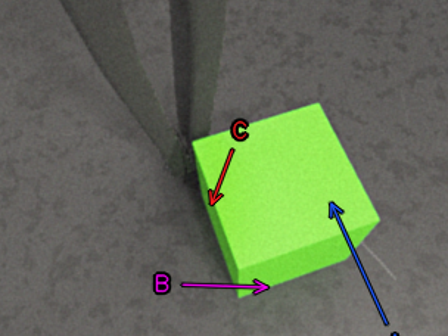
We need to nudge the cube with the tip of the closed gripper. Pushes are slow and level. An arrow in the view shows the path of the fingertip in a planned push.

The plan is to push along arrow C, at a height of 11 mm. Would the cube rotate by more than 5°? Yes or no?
Yes

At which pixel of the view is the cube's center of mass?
(276, 206)

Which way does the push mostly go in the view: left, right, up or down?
down
